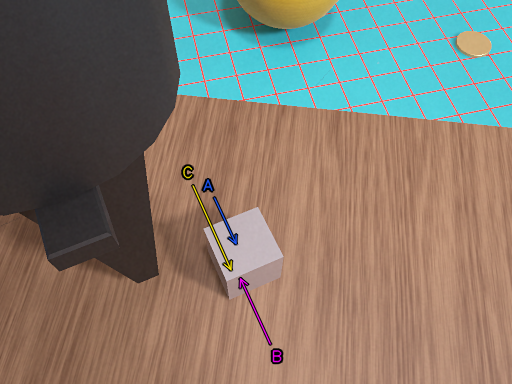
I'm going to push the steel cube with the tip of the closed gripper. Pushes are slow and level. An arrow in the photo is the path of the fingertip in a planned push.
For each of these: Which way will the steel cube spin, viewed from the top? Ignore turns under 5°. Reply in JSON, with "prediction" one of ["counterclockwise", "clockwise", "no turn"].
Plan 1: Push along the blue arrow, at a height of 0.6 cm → {"prediction": "no turn"}
